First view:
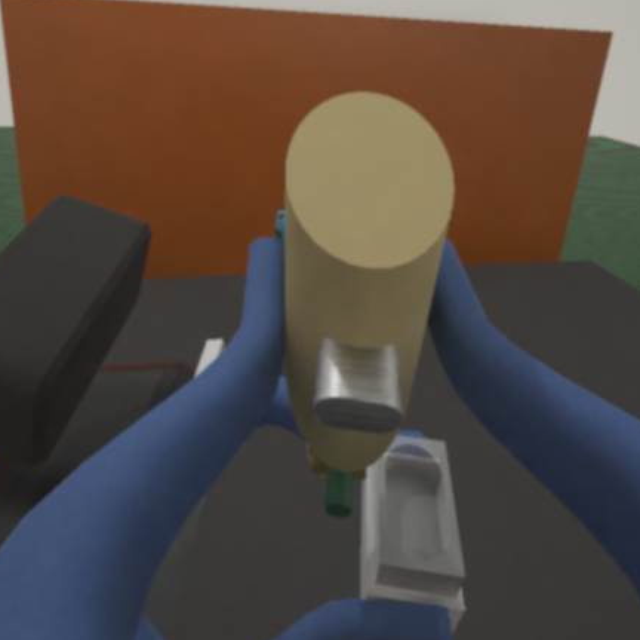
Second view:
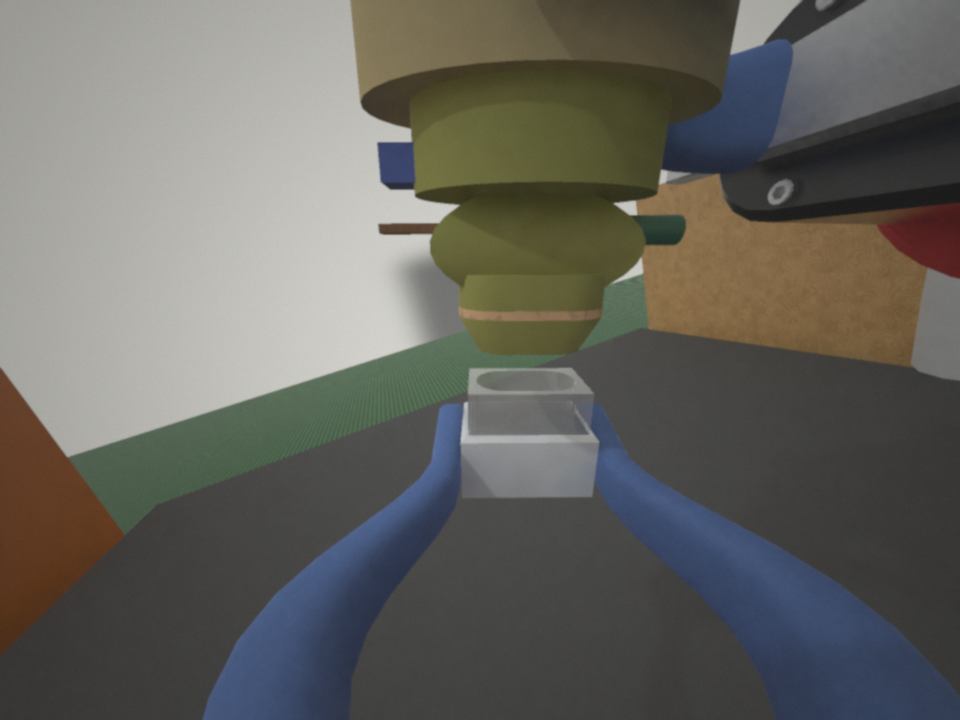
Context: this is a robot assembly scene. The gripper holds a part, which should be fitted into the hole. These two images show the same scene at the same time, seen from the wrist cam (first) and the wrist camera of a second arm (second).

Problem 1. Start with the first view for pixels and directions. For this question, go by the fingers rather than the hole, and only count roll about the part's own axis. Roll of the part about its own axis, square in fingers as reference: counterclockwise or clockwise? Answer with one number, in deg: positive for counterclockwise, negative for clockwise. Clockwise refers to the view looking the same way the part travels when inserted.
-8

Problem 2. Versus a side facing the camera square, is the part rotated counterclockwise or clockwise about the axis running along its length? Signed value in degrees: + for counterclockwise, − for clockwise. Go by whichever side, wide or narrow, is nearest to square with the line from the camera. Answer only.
+3

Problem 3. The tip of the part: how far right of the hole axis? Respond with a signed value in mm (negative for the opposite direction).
-17

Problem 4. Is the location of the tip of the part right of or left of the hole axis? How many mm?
17 mm left

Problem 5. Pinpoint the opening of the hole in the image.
(415, 496)

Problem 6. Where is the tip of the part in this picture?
(337, 439)

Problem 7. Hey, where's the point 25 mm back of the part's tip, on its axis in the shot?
(346, 357)

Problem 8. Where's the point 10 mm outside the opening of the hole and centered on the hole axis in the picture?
(422, 470)

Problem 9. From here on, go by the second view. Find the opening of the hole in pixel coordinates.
(525, 380)

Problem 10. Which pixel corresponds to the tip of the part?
(527, 347)

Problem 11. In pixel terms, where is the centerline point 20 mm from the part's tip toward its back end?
(533, 206)

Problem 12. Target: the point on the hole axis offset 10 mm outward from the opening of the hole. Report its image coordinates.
(527, 335)

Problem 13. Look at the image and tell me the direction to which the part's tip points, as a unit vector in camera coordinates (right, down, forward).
[0.00, 0.95, 0.30]

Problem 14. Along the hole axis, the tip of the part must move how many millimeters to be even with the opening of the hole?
12 mm

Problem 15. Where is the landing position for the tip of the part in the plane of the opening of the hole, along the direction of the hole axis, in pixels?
(524, 416)

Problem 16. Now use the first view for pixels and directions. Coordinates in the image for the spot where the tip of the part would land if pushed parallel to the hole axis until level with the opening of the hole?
(334, 471)
